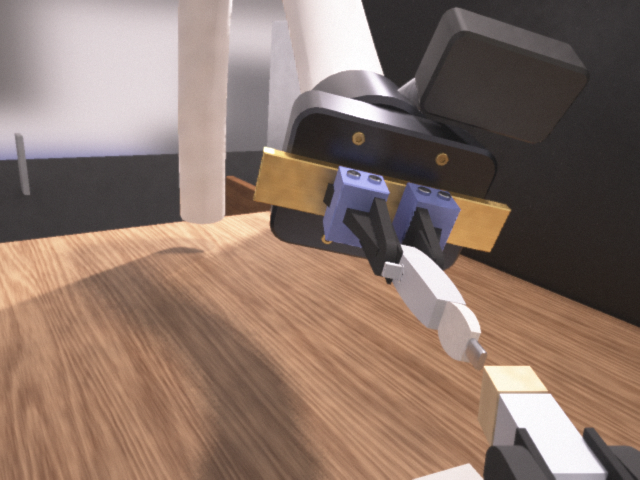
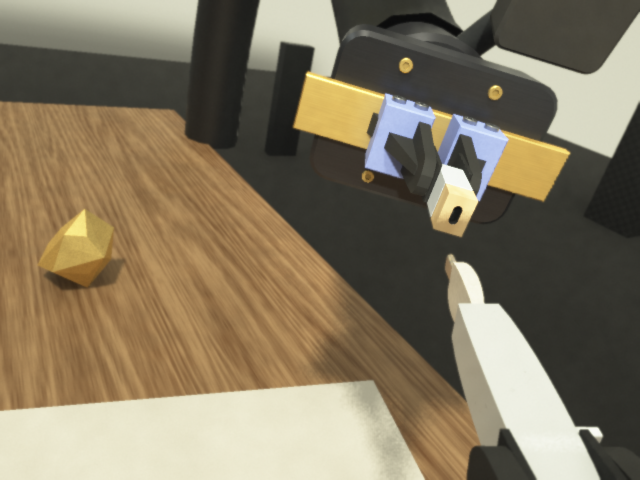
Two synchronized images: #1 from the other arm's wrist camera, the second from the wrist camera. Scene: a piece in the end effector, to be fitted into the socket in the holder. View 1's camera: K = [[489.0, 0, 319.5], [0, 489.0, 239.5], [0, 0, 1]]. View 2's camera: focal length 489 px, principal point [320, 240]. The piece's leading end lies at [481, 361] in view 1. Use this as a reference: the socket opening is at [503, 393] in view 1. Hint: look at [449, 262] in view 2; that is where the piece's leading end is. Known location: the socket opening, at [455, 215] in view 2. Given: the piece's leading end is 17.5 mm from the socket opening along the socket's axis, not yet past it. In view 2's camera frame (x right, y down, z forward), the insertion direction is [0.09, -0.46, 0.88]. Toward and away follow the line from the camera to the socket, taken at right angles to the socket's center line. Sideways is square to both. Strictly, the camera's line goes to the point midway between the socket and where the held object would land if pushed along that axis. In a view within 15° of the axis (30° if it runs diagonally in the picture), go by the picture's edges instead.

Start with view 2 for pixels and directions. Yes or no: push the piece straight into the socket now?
No. Tilt the piece's tail end 4° to the left and 4° nearer to the camera, pivoting on its tip. Roll it 14° clockwise, as seen from its tail end. Shift the piece 5 mm to the right and 2 mm nearer to the camera. Then push it straight in.
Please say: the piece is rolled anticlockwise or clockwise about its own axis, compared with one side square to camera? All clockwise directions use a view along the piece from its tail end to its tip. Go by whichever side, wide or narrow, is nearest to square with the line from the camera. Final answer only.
clockwise
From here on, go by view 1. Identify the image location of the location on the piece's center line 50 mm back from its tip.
[413, 273]
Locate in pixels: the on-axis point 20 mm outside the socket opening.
[468, 334]
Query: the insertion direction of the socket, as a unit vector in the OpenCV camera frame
[0.00, 0.31, -0.95]
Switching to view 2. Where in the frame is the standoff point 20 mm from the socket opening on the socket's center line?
[469, 253]
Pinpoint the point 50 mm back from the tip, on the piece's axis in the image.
[532, 453]
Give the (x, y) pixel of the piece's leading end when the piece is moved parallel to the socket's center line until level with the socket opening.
[439, 228]
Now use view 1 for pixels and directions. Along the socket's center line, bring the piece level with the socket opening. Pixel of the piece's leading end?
[513, 416]
